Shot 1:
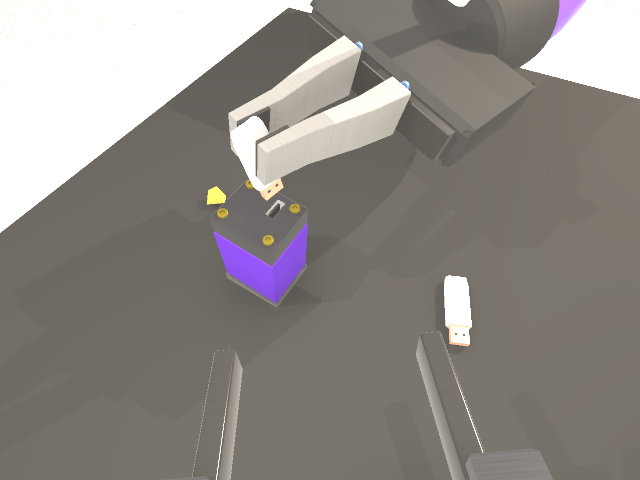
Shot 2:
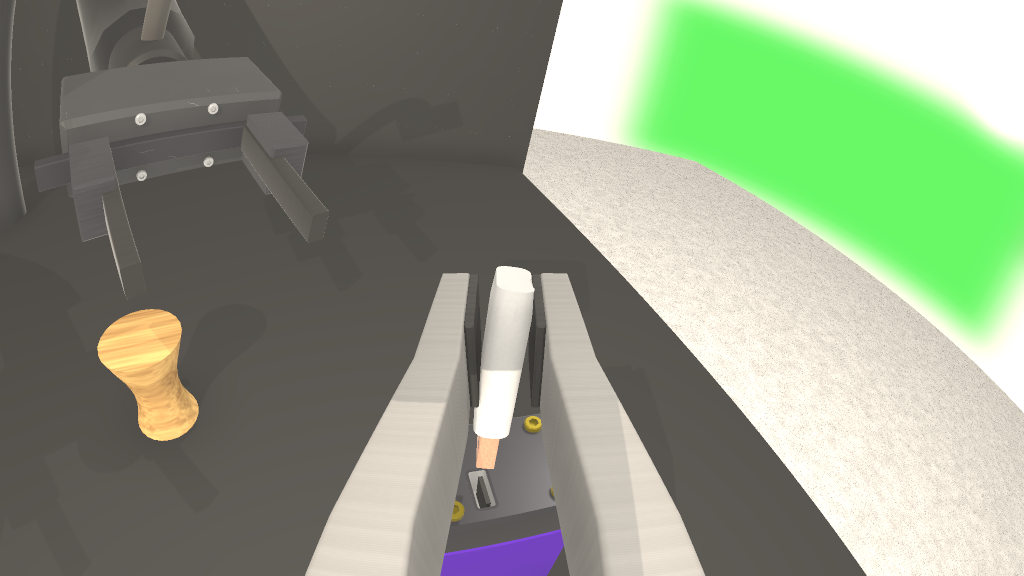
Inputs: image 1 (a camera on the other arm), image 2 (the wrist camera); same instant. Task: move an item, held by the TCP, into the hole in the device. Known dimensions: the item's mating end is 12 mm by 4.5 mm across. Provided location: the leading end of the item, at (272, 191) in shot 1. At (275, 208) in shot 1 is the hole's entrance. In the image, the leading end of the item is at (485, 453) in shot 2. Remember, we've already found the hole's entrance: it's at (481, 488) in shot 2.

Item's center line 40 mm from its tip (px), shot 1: (252, 142)
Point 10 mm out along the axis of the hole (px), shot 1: (274, 198)
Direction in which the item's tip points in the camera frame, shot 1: [0.12, 0.42, 0.90]
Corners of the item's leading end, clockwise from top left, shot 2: (477, 437), (493, 439), (493, 470), (475, 468)
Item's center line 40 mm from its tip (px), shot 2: (508, 317)
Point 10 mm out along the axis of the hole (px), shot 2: (484, 470)
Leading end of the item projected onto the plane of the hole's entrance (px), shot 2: (480, 485)
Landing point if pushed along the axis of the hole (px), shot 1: (274, 209)
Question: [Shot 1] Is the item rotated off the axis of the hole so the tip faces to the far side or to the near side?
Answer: Far side
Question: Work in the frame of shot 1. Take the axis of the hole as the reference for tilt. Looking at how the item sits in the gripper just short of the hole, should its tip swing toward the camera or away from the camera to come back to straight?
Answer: Its tip should swing 4° toward the camera.
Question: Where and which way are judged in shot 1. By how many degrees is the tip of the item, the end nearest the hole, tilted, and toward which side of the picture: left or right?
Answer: 11° to the right
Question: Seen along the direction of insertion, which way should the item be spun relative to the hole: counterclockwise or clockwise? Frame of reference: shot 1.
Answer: It should be spun counterclockwise.
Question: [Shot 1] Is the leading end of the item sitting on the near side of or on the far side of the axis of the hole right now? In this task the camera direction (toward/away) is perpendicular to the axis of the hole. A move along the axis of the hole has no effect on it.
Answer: Near side
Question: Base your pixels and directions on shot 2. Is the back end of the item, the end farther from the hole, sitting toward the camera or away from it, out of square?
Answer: Away from it
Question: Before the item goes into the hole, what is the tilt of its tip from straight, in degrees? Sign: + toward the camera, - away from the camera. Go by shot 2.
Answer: +11°
